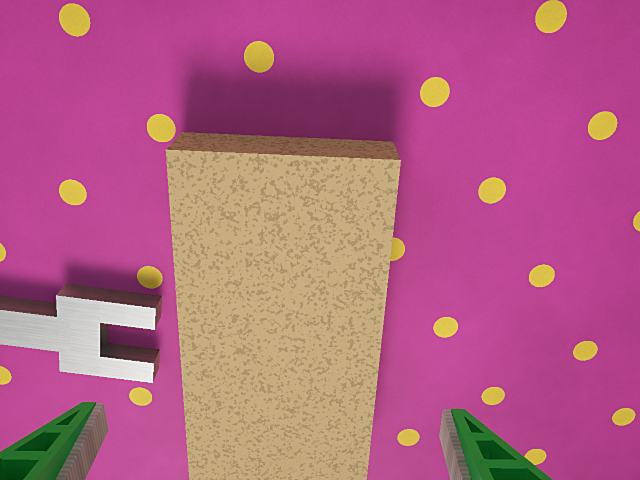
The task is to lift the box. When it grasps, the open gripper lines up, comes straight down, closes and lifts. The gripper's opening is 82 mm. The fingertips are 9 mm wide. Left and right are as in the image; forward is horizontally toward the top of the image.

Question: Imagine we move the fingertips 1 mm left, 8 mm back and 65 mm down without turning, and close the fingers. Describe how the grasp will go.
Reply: The fingers miss it, and close on air.

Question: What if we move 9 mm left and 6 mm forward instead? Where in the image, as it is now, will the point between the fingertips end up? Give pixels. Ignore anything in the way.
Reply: [233, 400]
